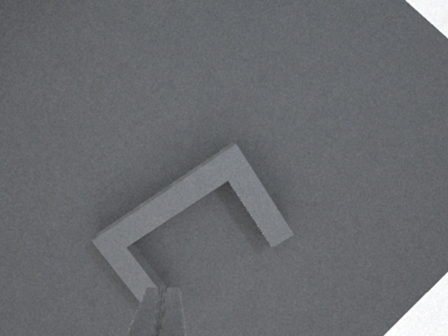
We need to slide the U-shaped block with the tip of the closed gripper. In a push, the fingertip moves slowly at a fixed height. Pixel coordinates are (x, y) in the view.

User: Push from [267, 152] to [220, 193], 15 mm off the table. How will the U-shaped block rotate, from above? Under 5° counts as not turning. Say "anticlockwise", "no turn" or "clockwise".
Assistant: no turn
